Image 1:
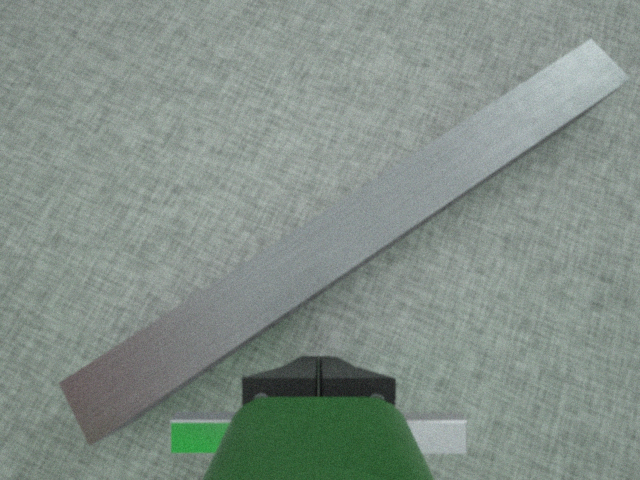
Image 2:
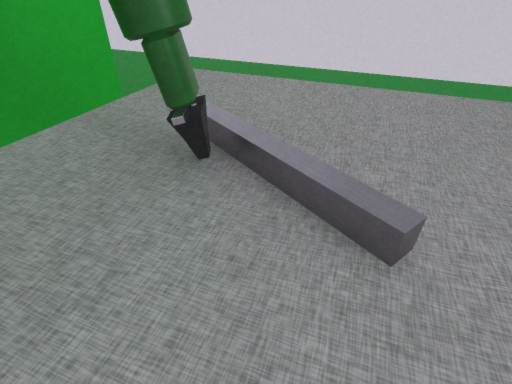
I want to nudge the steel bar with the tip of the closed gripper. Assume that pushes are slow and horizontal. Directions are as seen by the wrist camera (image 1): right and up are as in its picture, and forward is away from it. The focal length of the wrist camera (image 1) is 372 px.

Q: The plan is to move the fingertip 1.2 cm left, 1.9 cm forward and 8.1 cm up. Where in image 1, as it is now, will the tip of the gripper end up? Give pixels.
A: [294, 194]

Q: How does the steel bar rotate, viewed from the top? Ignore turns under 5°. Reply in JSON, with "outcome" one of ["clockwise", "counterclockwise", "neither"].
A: {"outcome": "clockwise"}

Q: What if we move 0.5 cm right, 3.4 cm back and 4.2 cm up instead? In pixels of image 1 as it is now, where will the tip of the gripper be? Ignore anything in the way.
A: [333, 284]

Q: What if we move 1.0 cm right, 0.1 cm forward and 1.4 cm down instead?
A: [340, 399]

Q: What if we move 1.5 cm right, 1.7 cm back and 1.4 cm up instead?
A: [355, 347]
